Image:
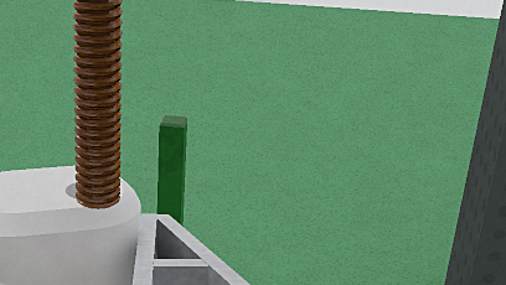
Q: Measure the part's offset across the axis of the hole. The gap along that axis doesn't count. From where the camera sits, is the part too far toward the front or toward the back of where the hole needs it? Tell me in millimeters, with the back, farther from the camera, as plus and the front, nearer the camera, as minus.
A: -9.8 mm
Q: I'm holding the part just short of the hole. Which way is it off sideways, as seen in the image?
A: Right.
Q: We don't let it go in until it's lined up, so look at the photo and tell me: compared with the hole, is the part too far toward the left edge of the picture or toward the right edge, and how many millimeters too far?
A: Toward the right edge, 1.0 mm
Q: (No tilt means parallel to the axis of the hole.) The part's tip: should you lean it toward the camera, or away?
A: toward
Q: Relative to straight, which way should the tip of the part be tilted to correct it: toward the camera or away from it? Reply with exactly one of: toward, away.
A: toward
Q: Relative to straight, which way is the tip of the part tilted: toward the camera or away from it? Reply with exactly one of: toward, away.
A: away
